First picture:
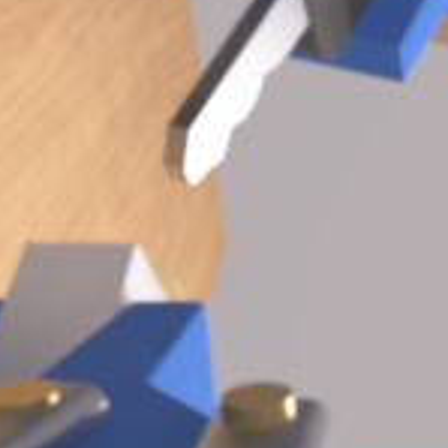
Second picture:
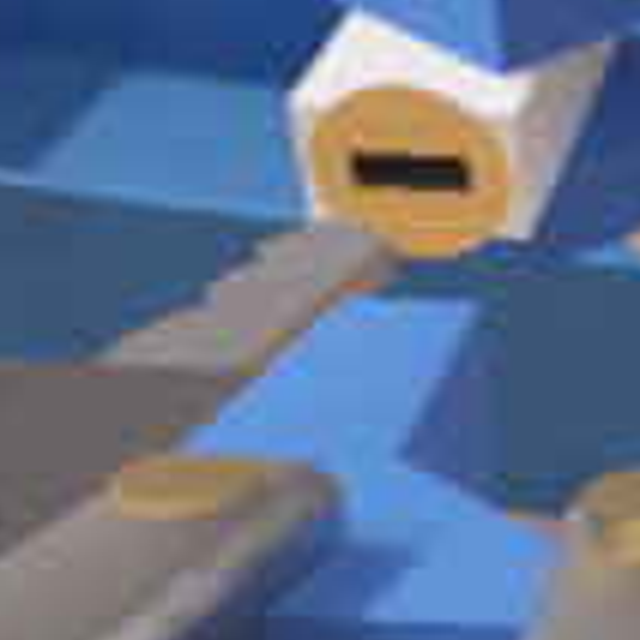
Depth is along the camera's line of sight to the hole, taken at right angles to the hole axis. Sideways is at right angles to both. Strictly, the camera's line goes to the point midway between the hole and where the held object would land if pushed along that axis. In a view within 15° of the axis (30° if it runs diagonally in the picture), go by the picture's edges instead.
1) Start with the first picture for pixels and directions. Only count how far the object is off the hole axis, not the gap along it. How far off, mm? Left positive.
-2.8 mm
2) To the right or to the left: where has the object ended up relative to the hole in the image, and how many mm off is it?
To the right, 2.8 mm
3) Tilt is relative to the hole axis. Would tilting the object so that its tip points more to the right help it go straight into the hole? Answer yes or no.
yes
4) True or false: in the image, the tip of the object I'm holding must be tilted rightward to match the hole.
True
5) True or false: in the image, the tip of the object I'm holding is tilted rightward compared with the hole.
False
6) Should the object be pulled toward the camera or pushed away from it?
pushed
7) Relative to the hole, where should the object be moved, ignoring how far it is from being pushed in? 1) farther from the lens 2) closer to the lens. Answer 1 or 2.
1
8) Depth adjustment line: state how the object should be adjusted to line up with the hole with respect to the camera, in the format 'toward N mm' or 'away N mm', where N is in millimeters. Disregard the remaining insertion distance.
away 1.7 mm
